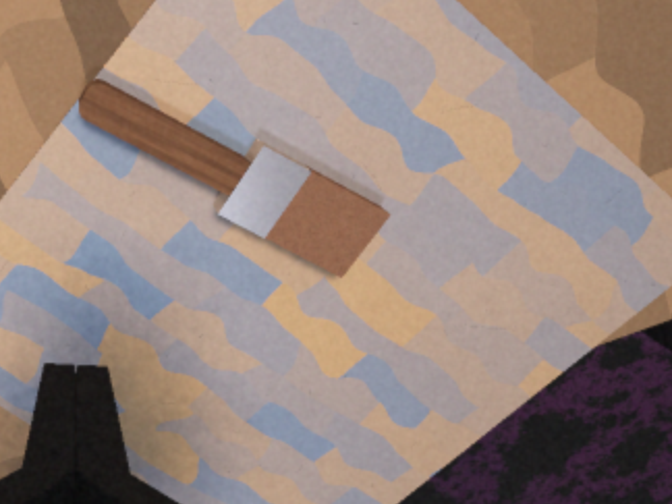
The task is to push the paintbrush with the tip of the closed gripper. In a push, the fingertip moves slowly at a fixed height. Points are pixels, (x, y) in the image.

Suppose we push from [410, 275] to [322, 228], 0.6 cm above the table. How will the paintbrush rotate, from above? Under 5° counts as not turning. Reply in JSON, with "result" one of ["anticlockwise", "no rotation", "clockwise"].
{"result": "no rotation"}
